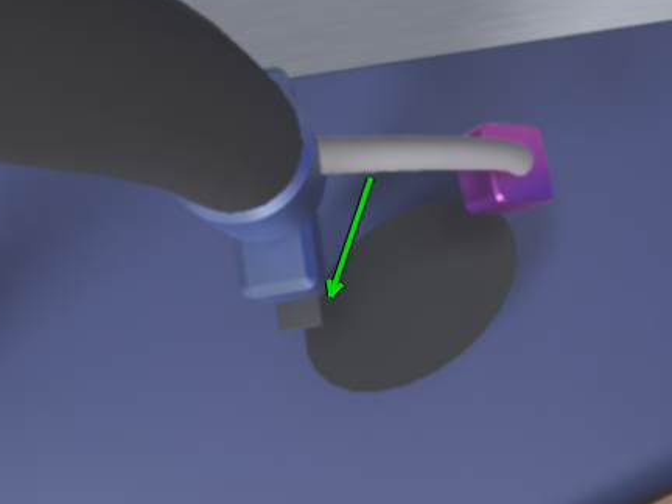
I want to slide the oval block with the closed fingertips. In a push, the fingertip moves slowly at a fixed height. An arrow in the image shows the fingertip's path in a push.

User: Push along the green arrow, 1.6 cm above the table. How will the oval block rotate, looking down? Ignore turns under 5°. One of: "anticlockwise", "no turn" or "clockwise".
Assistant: anticlockwise
